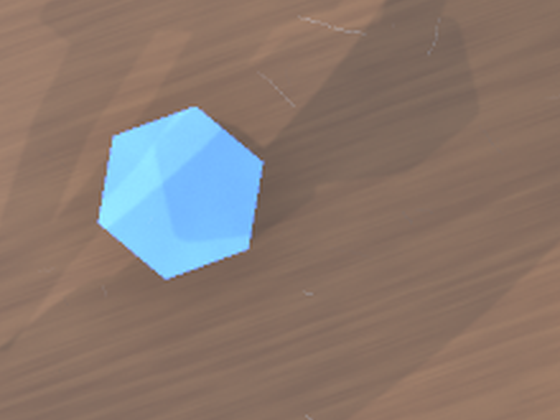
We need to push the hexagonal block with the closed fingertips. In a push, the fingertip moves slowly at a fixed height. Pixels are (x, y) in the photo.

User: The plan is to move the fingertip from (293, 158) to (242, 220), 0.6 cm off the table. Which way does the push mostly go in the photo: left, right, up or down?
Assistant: down

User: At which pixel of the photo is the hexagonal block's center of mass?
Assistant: (179, 193)

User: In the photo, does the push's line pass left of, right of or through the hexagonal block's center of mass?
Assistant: Right of it

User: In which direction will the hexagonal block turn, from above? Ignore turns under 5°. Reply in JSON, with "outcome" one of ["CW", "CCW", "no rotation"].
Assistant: {"outcome": "CW"}
